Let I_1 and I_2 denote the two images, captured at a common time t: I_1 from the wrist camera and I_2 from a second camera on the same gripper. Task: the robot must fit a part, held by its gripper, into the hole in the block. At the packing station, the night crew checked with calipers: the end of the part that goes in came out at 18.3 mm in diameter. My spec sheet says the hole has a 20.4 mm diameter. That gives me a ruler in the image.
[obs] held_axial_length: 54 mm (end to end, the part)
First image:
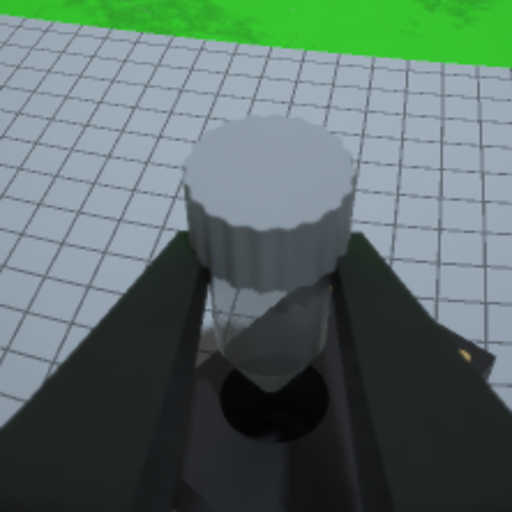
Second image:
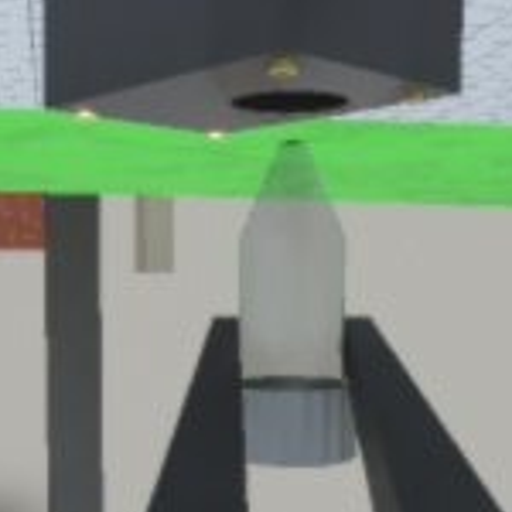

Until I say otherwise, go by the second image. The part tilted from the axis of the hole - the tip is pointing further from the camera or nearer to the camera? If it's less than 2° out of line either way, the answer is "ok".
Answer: ok
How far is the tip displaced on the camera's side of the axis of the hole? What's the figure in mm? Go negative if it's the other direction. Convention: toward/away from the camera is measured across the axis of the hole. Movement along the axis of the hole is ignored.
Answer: +0.5
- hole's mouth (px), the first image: [274, 397]
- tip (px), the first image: [270, 381]
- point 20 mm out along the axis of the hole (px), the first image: [274, 339]
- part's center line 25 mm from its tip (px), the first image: [270, 300]
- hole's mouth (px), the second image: [289, 102]
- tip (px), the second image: [293, 142]
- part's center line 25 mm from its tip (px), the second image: [291, 288]
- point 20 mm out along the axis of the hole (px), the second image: [288, 220]
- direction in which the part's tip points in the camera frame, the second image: [0.00, -1.00, -0.08]
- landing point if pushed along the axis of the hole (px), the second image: [293, 102]
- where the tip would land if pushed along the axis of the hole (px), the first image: [271, 399]
